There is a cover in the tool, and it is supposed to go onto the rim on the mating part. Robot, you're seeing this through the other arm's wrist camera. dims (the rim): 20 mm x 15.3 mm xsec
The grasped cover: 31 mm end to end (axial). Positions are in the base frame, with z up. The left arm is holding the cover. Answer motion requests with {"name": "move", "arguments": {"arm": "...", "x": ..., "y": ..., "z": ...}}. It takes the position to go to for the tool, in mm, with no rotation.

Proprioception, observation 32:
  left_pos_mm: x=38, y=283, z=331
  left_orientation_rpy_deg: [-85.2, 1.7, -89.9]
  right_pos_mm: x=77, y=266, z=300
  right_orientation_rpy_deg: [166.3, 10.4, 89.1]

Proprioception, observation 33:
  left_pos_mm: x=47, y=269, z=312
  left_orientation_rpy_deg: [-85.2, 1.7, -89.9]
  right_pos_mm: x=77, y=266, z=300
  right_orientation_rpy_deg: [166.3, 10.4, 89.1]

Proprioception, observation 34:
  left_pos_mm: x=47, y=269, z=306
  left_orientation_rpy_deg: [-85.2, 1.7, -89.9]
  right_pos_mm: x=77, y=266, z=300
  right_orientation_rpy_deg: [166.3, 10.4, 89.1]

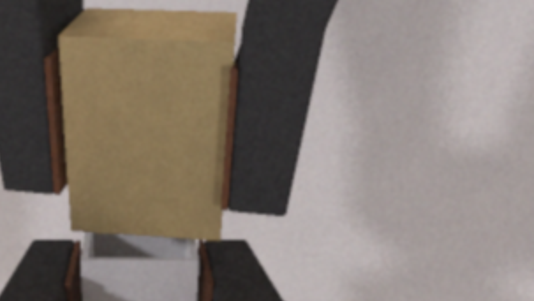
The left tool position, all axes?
x=47, y=269, z=306
